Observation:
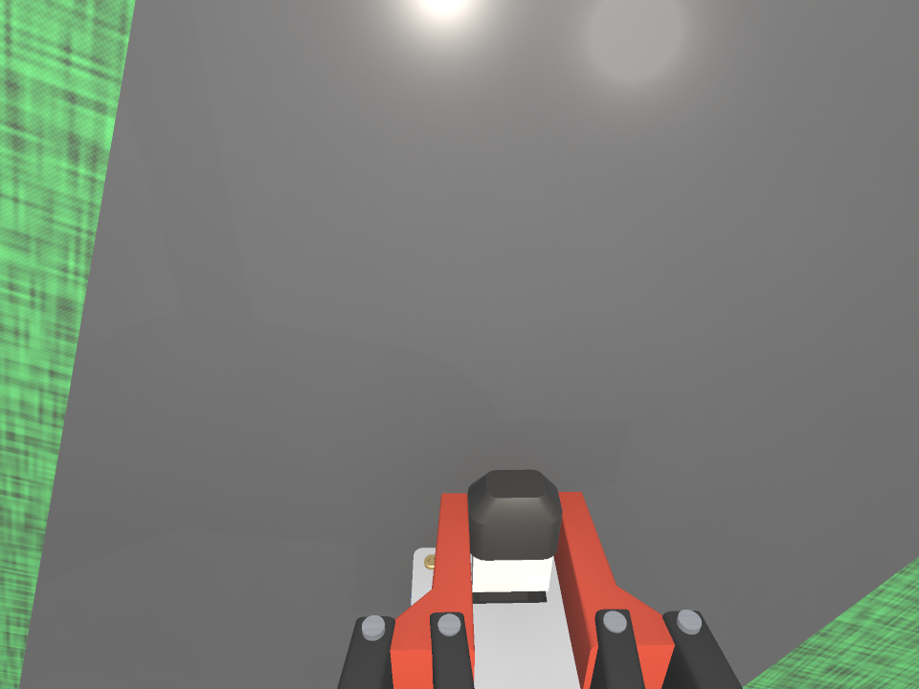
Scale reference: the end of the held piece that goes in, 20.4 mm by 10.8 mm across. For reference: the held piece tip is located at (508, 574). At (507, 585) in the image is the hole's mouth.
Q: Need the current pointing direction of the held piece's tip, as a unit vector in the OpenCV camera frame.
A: [-0.01, 0.84, 0.54]
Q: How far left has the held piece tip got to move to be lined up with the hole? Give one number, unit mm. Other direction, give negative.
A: 0
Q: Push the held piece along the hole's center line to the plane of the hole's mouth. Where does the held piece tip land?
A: (507, 585)
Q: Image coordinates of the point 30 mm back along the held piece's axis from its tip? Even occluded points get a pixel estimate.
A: (514, 498)
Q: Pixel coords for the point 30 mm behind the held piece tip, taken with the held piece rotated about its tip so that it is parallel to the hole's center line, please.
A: (514, 497)
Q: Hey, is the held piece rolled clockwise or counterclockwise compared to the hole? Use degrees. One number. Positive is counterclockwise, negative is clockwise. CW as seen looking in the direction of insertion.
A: 0
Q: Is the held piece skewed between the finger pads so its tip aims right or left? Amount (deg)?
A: 0°
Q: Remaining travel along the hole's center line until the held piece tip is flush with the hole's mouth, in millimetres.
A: 5 mm
